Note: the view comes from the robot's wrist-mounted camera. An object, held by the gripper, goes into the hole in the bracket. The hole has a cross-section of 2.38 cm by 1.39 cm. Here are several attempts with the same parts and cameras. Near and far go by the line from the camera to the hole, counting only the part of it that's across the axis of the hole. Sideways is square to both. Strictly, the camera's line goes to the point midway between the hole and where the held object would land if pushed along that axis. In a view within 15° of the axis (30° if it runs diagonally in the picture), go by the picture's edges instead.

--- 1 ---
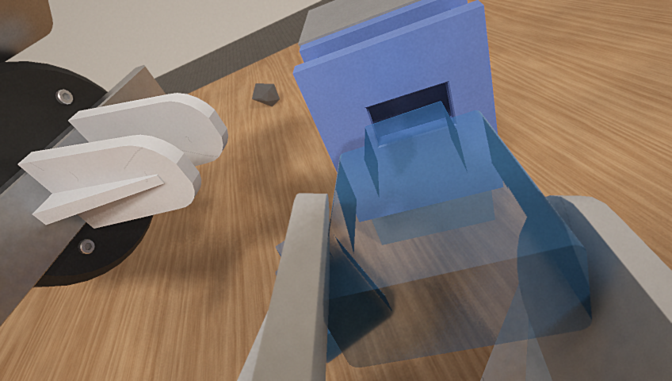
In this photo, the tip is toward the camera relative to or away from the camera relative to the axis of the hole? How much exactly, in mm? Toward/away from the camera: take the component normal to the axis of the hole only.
toward, 2 mm
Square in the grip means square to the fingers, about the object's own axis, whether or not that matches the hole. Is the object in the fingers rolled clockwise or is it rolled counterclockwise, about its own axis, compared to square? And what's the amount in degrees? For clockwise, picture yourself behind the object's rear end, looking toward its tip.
counterclockwise, 21°
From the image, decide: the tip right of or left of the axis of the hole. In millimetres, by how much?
left, 2 mm
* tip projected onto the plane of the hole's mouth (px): [403, 113]

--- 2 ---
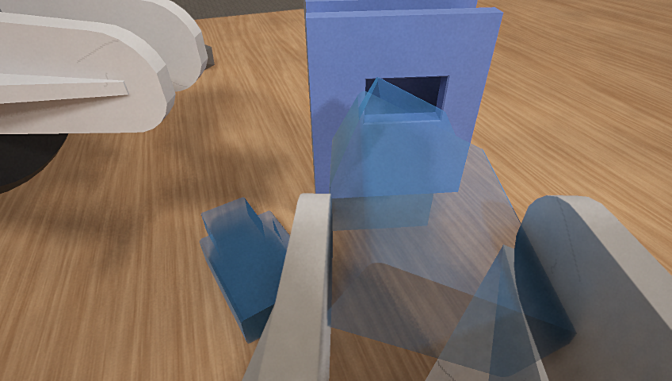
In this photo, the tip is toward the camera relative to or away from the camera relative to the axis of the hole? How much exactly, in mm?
toward, 5 mm
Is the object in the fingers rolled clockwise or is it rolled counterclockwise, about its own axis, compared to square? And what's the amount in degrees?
clockwise, 27°
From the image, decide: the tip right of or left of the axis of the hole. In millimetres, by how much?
left, 2 mm
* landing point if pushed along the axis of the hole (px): [391, 90]

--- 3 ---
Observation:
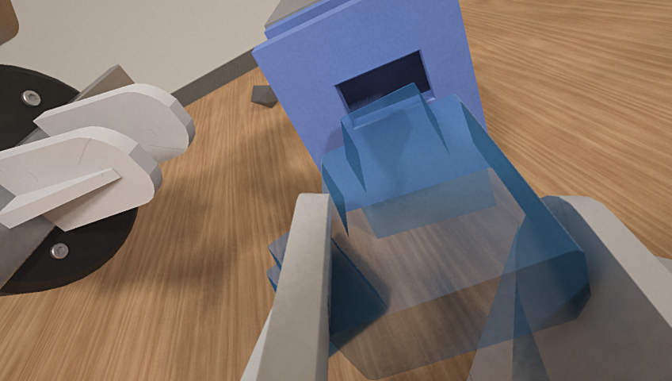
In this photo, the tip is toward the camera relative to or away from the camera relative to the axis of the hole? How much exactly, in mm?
away, 4 mm
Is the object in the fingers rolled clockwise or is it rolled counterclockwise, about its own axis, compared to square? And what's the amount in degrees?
counterclockwise, 27°
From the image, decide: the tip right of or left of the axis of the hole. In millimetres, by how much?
left, 1 mm
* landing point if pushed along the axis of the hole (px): [382, 106]

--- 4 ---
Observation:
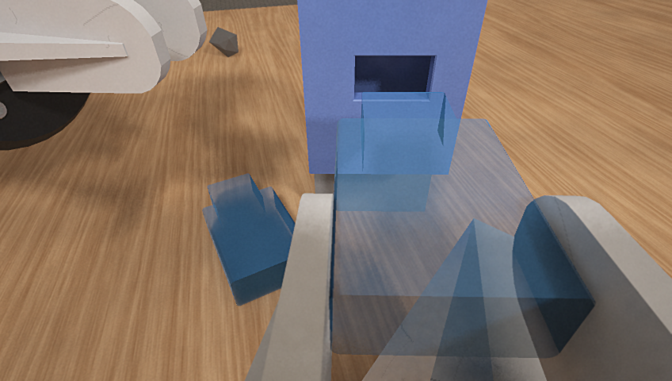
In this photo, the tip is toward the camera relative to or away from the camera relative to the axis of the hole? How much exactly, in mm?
0 mm
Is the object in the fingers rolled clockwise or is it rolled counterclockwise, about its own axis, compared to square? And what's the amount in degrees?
0°
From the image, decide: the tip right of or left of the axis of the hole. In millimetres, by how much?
0 mm
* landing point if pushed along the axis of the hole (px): [393, 79]

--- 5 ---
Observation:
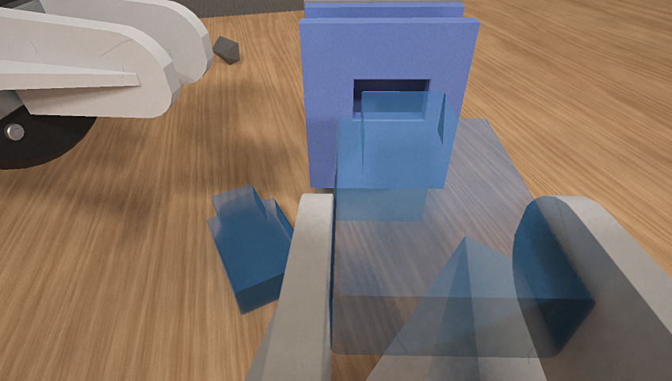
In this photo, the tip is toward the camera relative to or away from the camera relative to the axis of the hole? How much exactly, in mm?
toward, 8 mm
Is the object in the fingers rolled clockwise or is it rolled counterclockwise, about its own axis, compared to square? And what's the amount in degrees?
0°
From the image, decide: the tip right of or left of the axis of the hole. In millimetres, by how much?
right, 2 mm
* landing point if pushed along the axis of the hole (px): [392, 77]

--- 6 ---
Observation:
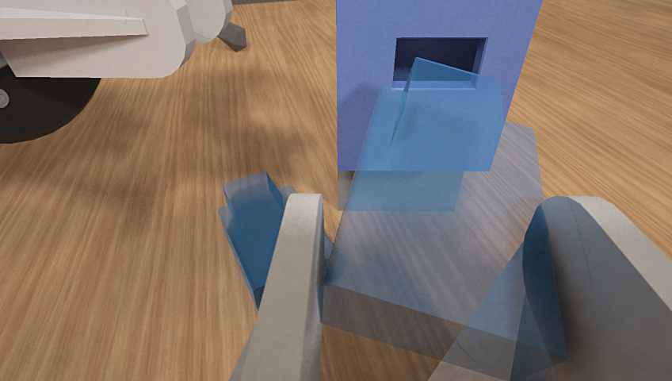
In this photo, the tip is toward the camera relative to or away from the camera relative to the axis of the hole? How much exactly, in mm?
0 mm
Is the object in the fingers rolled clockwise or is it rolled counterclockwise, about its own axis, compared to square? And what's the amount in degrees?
clockwise, 10°
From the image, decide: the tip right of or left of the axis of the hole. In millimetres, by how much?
0 mm
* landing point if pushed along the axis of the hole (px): [438, 65]

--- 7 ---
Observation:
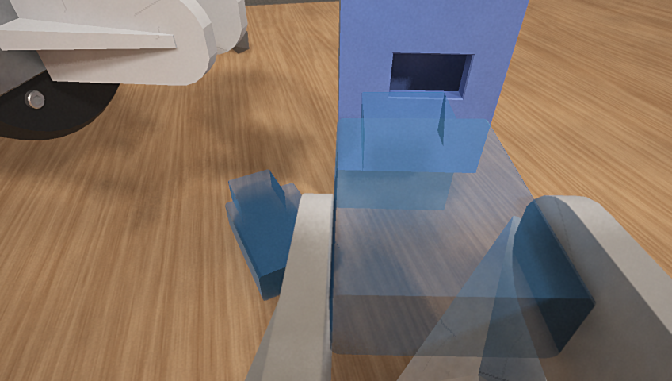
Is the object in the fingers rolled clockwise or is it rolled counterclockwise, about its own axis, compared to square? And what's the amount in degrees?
0°
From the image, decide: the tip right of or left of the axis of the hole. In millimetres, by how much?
left, 10 mm
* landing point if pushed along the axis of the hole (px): [392, 76]

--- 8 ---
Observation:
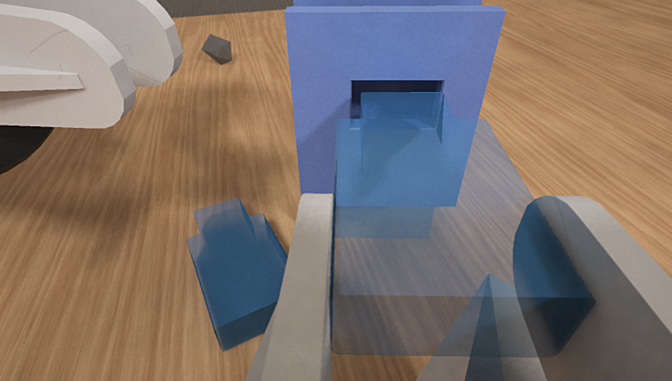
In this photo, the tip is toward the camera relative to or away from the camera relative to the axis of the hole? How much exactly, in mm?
0 mm
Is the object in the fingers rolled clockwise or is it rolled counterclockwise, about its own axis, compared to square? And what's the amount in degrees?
0°
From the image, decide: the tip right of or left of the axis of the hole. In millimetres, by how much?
right, 1 mm
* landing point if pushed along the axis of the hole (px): [398, 105]
